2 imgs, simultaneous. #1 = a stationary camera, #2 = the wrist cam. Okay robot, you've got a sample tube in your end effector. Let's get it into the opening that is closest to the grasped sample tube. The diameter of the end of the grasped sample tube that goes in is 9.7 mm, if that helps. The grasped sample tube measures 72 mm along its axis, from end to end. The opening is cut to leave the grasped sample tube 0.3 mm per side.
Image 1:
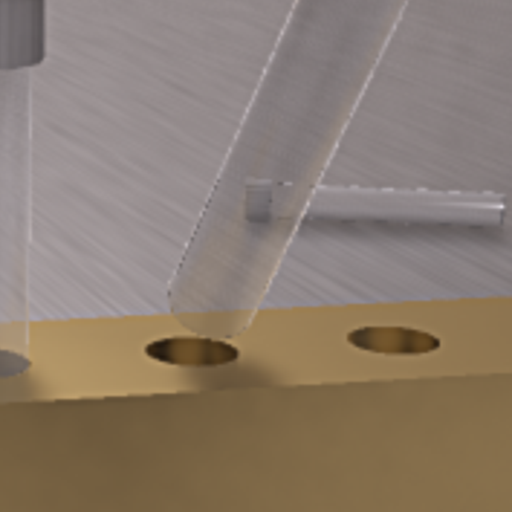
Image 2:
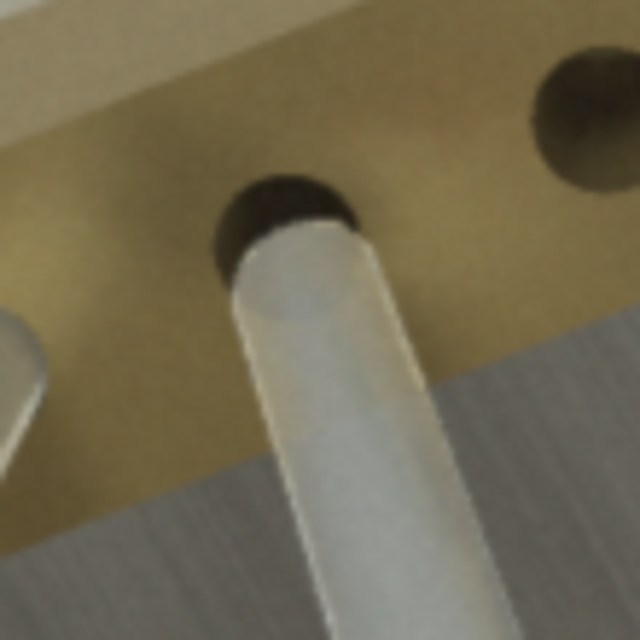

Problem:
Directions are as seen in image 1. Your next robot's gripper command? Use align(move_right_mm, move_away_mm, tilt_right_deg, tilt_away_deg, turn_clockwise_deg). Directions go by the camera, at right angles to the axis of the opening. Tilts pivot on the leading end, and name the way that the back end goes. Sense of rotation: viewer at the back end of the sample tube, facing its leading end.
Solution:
align(-1.4, 0.1, -18, 24, 0)
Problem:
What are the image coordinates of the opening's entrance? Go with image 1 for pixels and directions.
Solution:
[191, 351]
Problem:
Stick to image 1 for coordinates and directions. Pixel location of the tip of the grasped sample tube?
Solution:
[206, 310]
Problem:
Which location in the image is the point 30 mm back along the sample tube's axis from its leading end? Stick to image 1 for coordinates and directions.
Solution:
[306, 96]
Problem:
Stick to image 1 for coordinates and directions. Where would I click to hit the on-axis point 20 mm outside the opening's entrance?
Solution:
[198, 173]
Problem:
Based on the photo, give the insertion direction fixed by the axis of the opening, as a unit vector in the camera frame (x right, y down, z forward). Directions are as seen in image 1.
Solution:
[-0.01, 0.97, 0.25]
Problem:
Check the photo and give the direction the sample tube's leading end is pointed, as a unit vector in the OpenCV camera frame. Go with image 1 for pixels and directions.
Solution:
[-0.26, 0.74, 0.62]
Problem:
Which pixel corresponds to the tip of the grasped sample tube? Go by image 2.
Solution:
[301, 273]
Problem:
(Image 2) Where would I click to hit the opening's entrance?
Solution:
[288, 247]
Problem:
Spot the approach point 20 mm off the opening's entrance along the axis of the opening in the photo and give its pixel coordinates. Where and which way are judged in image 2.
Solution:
[248, 371]
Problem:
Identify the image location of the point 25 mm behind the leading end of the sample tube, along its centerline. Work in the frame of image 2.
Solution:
[404, 573]
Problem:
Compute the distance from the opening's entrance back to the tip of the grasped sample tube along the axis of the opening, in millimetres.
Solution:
4.8 mm
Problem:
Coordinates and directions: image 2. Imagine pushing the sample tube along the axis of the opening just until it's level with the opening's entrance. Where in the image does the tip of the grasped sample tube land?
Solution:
[309, 247]
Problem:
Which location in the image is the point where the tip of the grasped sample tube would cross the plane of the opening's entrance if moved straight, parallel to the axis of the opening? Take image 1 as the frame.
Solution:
[205, 352]
